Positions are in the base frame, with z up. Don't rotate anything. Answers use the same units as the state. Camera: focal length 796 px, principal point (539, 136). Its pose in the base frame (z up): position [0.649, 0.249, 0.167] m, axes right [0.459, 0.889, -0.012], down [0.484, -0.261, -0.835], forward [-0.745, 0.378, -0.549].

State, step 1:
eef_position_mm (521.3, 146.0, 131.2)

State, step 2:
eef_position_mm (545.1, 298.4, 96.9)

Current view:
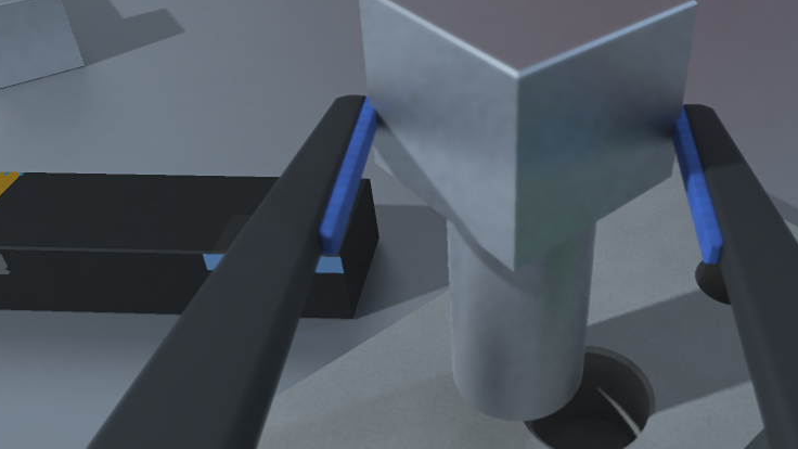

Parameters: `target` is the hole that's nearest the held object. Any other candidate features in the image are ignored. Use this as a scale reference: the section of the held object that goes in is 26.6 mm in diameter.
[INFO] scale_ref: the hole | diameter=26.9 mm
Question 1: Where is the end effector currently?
(545.1, 298.4, 96.9)

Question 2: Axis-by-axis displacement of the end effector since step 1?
(23.8, 152.4, -34.3)

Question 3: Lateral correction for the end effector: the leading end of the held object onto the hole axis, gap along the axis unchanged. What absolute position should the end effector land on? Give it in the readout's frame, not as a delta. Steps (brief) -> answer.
Now at (545.1, 298.4, 96.9)
Move by (6.1, 12.9, 0.0)
x: 545.1 + 6.1 = 551.2
y: 298.4 + 12.9 = 311.3
z: 96.9 + 0.0 = 96.9
So: (551.2, 311.3, 96.9)
